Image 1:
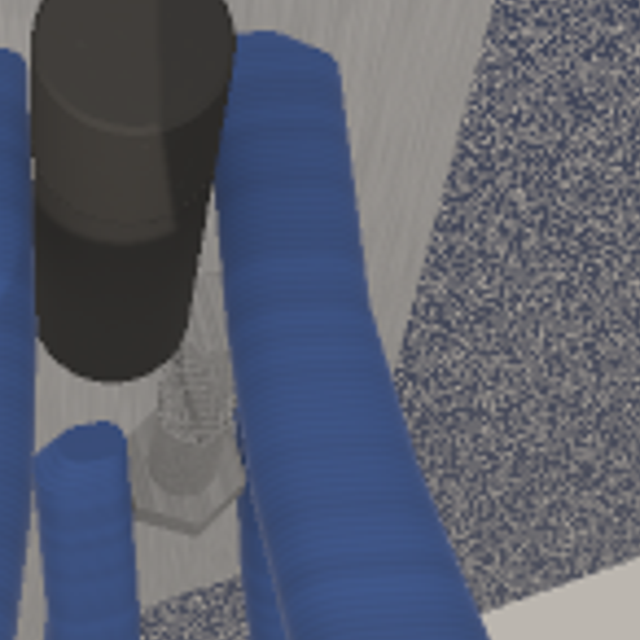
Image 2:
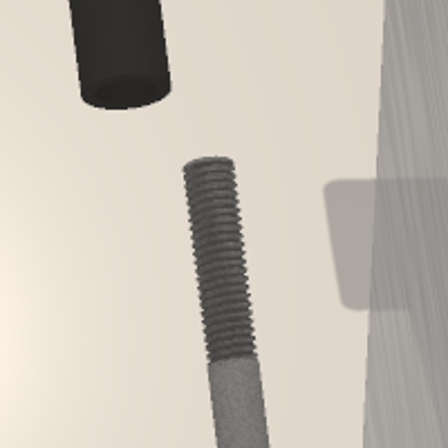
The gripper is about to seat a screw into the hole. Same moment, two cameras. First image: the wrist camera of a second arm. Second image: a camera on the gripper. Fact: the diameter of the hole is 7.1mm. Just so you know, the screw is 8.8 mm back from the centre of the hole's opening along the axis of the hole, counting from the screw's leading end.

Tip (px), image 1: (217, 310)
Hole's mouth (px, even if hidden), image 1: (111, 307)
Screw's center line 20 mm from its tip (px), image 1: (197, 397)
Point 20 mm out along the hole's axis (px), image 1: (103, 400)
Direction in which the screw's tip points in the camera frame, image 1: [0.04, -0.40, -0.92]
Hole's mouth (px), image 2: (126, 92)
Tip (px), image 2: (208, 164)
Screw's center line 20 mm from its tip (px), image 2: (230, 341)
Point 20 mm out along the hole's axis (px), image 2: (149, 270)
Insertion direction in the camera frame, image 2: [-0.13, -0.99, 0.02]
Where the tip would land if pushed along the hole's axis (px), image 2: (198, 87)
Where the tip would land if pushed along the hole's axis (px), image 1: (226, 265)
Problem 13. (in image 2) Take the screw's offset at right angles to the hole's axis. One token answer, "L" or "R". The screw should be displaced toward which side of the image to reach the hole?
L
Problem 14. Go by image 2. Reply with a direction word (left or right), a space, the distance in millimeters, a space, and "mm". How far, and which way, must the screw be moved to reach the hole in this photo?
left 8.0 mm
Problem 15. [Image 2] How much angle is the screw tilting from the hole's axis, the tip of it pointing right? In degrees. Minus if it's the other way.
0
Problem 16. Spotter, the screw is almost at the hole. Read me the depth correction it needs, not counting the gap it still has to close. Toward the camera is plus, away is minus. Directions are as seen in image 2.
+0.8 mm
